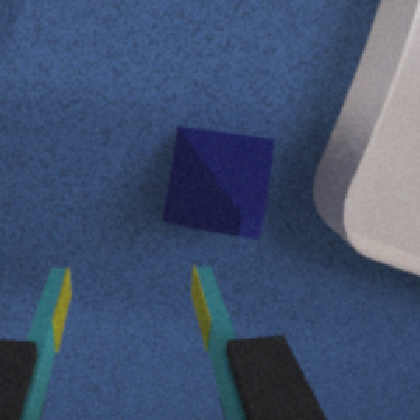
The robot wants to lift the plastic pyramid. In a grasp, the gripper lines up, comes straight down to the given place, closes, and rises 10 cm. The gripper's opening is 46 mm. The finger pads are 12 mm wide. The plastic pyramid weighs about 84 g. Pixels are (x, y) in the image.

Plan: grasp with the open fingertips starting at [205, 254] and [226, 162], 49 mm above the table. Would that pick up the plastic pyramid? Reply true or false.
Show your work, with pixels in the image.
Way in: clear.
The fingers overlap it by 22 mm from their tips.
Width at the pads: 23 mm
Once gripped, the pads press on it about 20° from head-on.
Weight: about 84 g
Center of mass: [226, 192], 9 mm horizontally from the middle of where it's gripped
The pads can hold that.
Answer: true
